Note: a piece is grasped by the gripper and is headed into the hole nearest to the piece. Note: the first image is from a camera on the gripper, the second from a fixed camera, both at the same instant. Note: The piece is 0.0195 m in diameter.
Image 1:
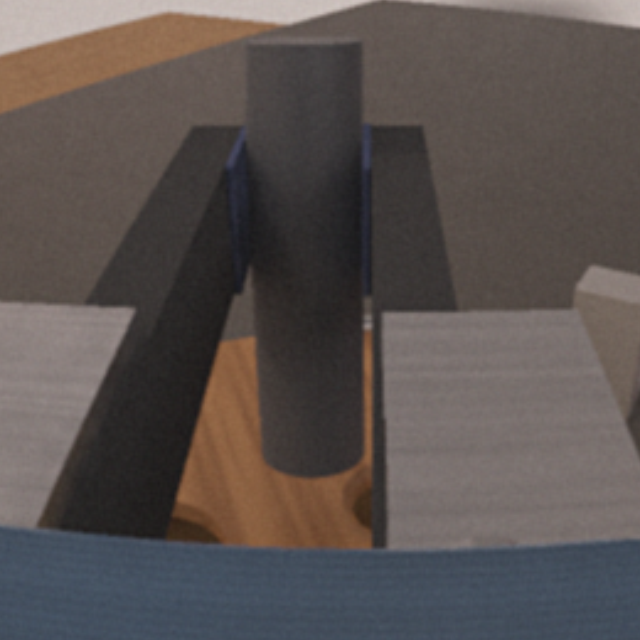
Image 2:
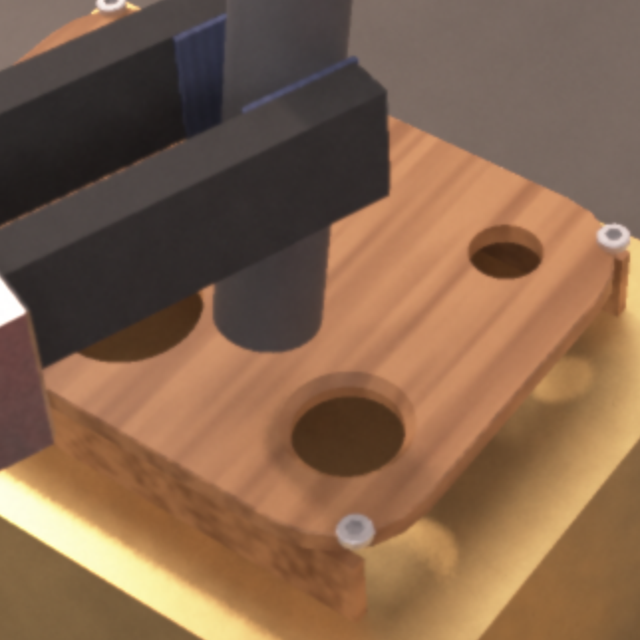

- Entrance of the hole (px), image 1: (402,496)
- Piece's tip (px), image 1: (313,450)
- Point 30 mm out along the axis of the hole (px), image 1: (406,378)
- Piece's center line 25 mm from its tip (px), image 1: (309,329)
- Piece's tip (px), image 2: (267,314)
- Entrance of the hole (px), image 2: (347,423)
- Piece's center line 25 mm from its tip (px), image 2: (275,206)
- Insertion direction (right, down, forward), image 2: [0.03, 0.68, 0.73]
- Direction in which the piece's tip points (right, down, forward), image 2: [-0.09, 0.74, 0.67]
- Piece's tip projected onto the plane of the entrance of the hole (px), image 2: (273,375)
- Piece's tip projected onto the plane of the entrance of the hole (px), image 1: (316,511)

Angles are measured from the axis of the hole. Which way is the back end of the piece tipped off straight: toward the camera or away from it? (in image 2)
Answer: The back end is tipped away from the camera.

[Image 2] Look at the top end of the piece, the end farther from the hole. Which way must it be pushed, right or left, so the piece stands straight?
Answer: Left

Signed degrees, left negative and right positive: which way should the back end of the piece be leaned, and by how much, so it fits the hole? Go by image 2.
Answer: -7°

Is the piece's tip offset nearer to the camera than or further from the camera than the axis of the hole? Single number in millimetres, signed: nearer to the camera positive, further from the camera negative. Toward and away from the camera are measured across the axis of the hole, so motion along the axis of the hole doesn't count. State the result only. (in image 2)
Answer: -12.7

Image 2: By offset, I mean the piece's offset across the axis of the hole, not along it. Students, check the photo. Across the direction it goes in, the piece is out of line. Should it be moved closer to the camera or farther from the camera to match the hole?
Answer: Closer
